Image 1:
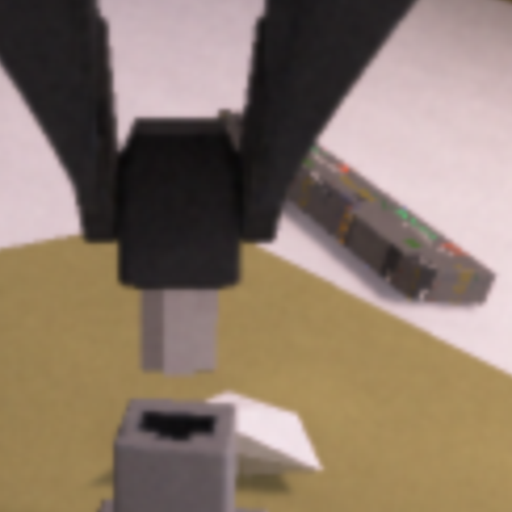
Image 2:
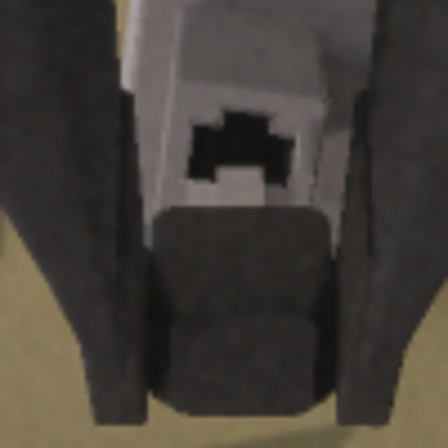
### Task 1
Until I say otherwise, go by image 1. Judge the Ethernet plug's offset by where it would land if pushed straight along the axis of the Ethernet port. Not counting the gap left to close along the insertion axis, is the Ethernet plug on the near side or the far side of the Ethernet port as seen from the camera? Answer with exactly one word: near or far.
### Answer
far
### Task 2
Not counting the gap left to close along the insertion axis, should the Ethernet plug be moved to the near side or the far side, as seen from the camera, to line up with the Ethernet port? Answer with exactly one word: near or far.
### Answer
near
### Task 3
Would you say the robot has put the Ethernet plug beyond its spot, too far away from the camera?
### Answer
Yes
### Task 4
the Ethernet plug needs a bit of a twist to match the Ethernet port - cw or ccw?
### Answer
cw
